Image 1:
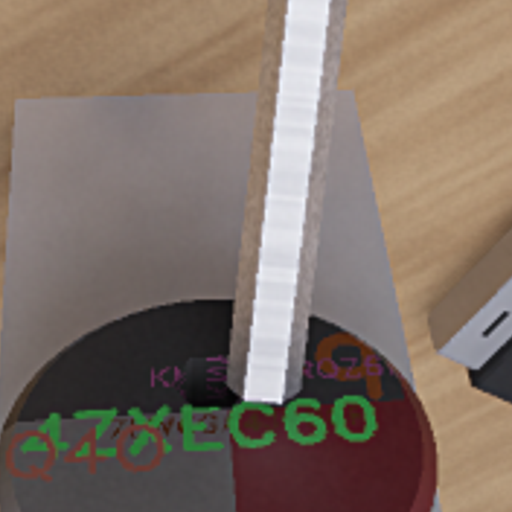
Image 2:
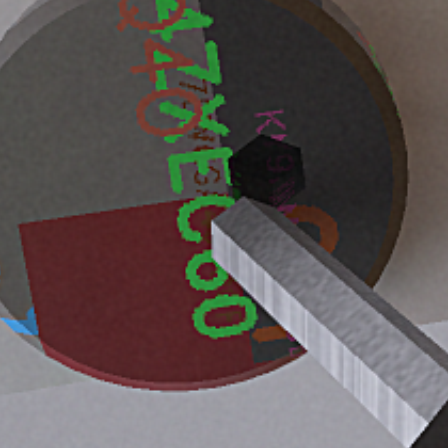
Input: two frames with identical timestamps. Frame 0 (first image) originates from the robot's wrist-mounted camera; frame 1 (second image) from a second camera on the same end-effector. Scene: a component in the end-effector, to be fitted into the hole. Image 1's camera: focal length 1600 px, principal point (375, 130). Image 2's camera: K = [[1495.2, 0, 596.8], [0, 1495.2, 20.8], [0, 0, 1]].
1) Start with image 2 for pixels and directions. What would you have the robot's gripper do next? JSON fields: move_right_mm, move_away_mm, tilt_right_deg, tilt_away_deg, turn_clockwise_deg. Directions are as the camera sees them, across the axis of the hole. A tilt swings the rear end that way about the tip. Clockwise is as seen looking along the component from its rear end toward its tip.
{"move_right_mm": 1.8, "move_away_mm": -4.7, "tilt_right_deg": -24, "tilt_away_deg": -3, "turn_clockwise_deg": -6}
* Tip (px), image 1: (262, 391)
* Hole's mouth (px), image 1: (211, 382)
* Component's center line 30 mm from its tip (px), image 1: (300, 59)
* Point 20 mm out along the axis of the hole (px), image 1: (212, 212)
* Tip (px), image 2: (242, 230)
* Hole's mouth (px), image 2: (266, 173)
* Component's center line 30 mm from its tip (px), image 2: (414, 387)
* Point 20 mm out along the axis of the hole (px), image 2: (265, 257)
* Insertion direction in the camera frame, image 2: [-0.21, -0.21, 0.96]
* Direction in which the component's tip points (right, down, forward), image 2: [-0.58, -0.25, 0.78]
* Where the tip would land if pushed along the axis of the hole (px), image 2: (242, 225)
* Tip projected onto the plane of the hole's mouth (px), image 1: (262, 401)
